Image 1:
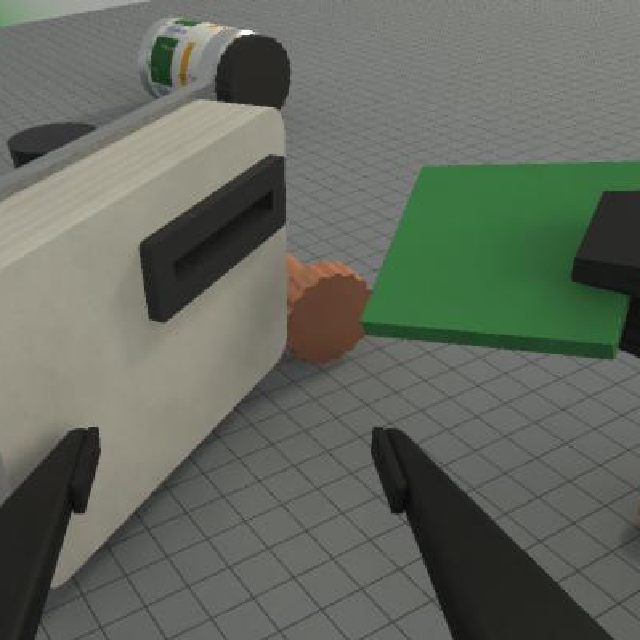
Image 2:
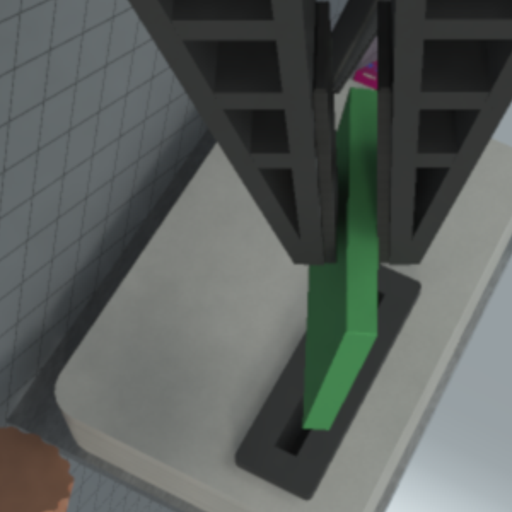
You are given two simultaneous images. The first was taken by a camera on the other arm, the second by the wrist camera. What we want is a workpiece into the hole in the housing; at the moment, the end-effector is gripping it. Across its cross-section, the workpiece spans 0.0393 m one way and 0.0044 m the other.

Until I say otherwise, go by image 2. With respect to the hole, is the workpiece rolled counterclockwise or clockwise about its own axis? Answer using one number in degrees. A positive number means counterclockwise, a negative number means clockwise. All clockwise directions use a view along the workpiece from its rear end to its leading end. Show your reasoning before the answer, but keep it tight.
Across its leading end, its midline runs from [306, 319] to [331, 320]
Matched to the hole, that would run from [307, 314] to [330, 325]
So it's rolled about 26° counterclockwise
Answer: 26
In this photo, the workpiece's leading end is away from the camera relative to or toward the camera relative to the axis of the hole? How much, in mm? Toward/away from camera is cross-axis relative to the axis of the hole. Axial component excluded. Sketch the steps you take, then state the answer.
Image 2: leading end at [319, 319], hole at [331, 367]
Image 1: leading end at [394, 248], hole at [227, 234]
Let g be the gap along the axis, d the offset away from image 2's camera, and s the offset to the right in image 2
s ≈ -2.7 mm
In image 2 it looks 8.1 mm out along the axis: 0.41 g + 0.91 d + 0.01 s = 8.1
In image 1 it looks 32.9 mm out along the axis: 0.87 g - 0.29 d - 0.4 s = 32.9
Solving: g = 34.4 mm, d = -6.6 mm
Answer: toward, 6.6 mm
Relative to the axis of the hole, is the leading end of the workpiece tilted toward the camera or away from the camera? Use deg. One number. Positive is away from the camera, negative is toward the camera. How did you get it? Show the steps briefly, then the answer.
Leading end at [319, 319]
30 mm back along its center line: [347, 245]
If it were straight, that would be at [320, 232]
The difference has a component of 11.2 px toward the camera
At about 5.71 px/mm, that's 11.2 / 5.71 = 2.0 mm
Its rear end leans asin(2.0 / 30) = 4° that way, so its leading end points away from the camera
Answer: 4
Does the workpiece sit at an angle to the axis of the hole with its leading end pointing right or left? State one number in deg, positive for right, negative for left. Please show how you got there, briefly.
Leading end at [319, 319]
30 mm back along its center line: [347, 245]
If it were straight, that would be at [320, 232]
The difference has a component of 27.2 px right
At about 6.61 px/mm, that's 27.2 / 6.61 = 4.1 mm
Its rear end leans asin(4.1 / 30) = 8° that way, so its leading end points left
Answer: -8
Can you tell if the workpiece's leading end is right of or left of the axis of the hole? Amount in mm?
left, 2.7 mm
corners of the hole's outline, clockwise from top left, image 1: [173, 262], [272, 189], [273, 210], [175, 285]
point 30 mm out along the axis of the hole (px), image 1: [358, 260]
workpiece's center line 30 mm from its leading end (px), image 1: [554, 253]
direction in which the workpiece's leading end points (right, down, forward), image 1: [-0.83, -0.16, 0.54]
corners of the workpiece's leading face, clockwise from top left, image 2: [310, 218], [333, 220], [328, 430], [302, 428]
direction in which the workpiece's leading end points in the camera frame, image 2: [-0.17, 0.43, 0.89]
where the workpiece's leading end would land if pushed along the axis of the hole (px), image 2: [317, 396]
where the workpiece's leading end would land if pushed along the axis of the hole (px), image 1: [244, 219]
